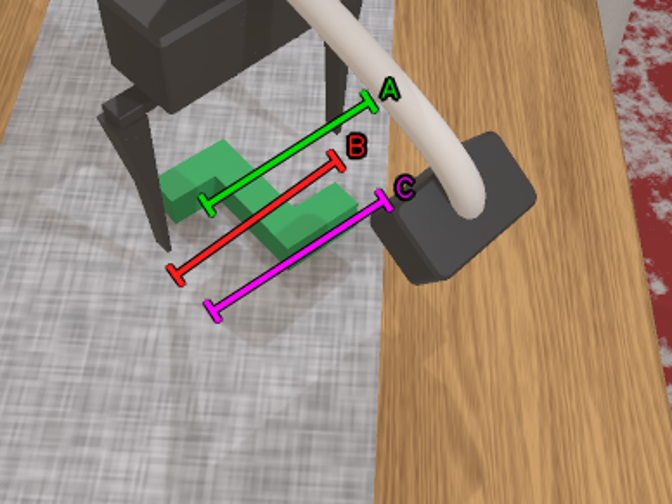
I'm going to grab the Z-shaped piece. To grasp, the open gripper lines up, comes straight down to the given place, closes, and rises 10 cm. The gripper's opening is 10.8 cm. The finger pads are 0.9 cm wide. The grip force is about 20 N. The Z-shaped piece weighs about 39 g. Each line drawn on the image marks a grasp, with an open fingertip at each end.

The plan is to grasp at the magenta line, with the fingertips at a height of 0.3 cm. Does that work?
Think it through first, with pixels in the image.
Open fingertips: (212, 311) and (384, 200)
Way in: clear.
The fingers overlap it by 1.5 cm from their tips.
Width at the pads: 4.4 cm
Once gripped, the pads press on it head-on.
Weight: about 39 g
Center of mass: (255, 202), 3.9 cm horizontally from the middle of where it's gripped
The pads can hold that.
Answer: Yes
